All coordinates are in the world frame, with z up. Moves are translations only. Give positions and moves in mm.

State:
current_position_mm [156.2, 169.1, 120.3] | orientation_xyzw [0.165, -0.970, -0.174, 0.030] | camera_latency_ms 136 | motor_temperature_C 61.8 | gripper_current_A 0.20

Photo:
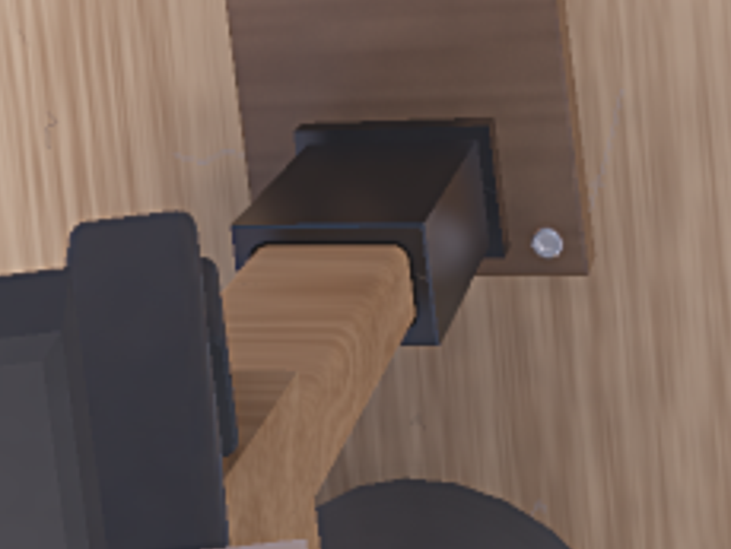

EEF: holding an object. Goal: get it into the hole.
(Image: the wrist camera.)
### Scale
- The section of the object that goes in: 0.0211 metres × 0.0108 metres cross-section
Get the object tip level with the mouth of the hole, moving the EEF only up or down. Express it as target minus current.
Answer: [0.0, 0.0, -0.2]
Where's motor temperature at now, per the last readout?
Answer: 61.8 C
